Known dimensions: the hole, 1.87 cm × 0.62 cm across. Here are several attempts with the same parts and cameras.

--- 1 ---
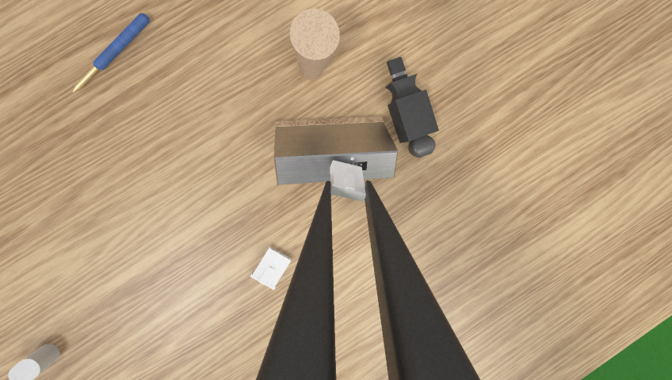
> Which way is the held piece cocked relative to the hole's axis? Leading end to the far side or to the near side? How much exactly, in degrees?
2 degrees to the near side
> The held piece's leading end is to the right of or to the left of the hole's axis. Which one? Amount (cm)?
0.34 cm left
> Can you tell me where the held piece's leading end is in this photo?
x=345, y=166

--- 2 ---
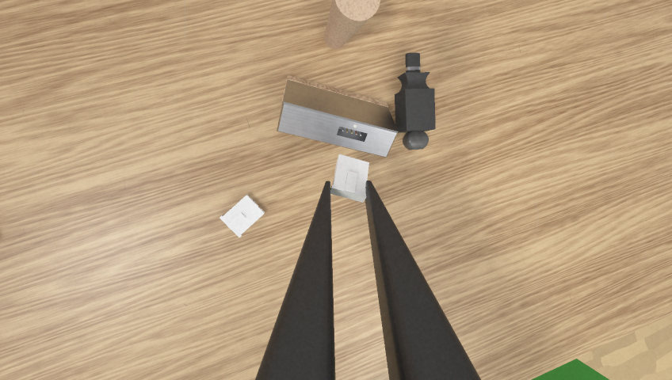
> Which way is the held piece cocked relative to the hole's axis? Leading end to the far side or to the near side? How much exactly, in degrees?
17 degrees to the near side
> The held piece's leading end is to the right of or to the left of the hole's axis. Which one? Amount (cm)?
0.22 cm left
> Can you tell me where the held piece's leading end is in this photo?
x=353, y=160

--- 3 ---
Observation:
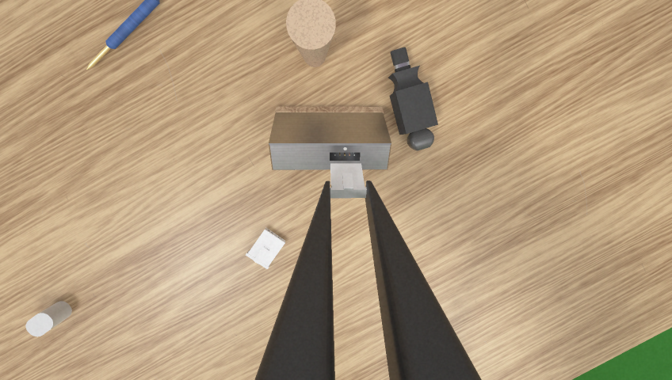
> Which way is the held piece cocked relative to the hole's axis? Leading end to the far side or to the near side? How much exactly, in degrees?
0 degrees
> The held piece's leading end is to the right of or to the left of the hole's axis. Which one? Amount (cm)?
0.00 cm
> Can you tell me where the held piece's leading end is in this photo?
x=345, y=166

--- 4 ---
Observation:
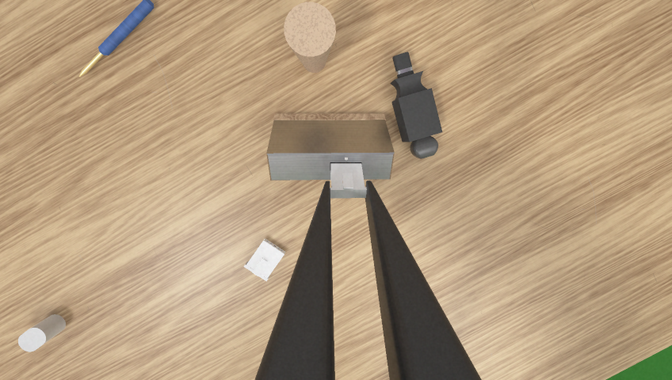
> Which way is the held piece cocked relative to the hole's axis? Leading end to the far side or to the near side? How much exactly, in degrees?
0 degrees
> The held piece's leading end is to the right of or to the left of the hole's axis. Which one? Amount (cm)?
0.00 cm
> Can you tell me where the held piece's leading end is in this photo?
x=345, y=166

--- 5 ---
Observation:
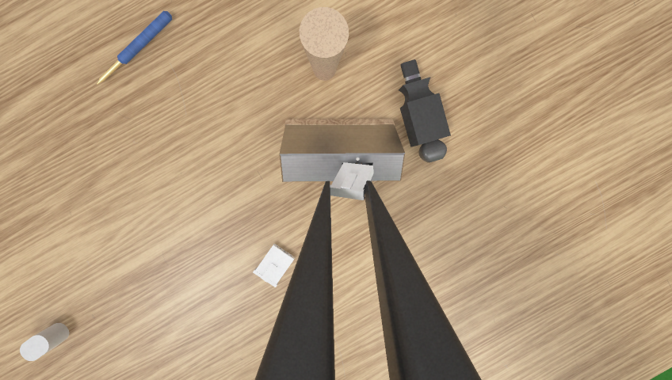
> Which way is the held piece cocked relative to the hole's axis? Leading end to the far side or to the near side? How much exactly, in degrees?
2 degrees to the near side
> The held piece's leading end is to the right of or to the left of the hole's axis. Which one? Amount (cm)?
0.08 cm right
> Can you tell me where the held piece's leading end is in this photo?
x=358, y=167

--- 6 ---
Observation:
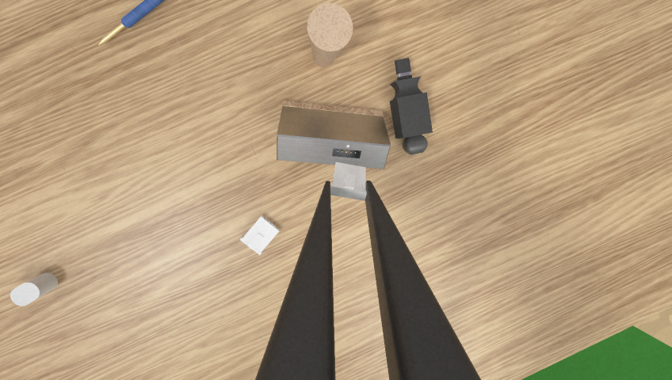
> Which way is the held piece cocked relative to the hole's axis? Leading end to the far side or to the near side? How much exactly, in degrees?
3 degrees to the far side
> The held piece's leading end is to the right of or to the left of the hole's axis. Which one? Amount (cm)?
0.12 cm right
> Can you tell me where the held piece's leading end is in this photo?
x=350, y=168
